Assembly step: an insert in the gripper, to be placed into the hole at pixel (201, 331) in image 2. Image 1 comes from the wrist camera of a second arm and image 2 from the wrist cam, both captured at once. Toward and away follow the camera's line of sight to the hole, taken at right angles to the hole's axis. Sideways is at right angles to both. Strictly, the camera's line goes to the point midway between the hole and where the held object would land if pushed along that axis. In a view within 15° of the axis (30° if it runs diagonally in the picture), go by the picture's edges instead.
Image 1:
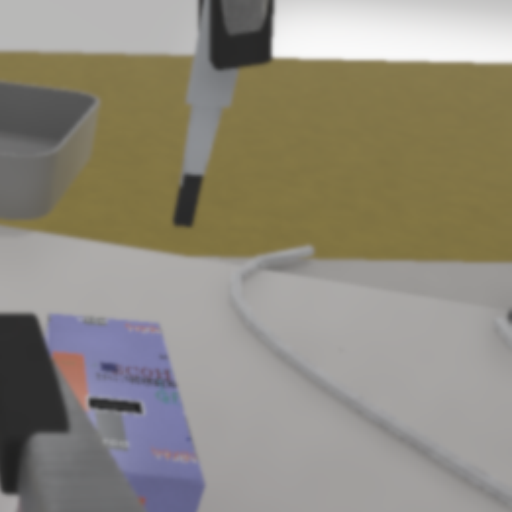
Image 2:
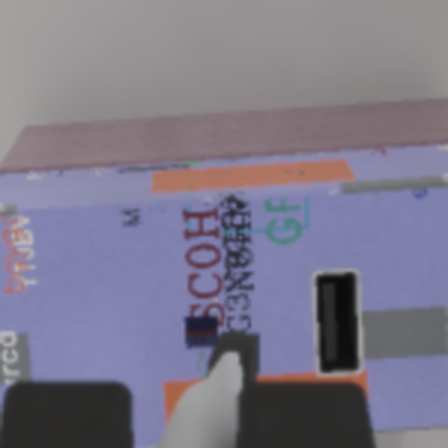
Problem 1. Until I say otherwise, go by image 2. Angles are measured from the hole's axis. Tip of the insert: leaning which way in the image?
Right
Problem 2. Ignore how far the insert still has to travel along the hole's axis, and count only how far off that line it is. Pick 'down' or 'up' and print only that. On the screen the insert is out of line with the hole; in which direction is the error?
up
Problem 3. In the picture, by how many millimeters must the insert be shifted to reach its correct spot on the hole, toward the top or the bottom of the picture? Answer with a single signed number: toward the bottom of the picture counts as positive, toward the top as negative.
+8.7 mm
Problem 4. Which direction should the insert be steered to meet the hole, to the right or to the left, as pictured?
It should be steered to the left.
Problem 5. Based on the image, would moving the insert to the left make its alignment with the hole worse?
No
